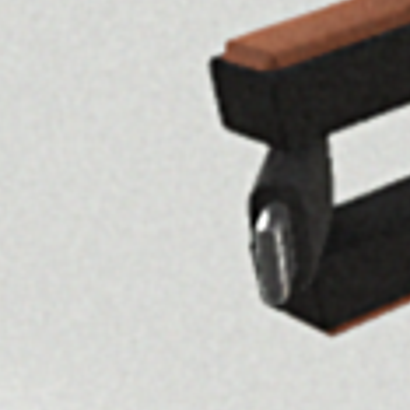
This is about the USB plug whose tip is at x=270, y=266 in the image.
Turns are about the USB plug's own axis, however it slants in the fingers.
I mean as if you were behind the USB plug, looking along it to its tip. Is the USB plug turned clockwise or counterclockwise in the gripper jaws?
counterclockwise
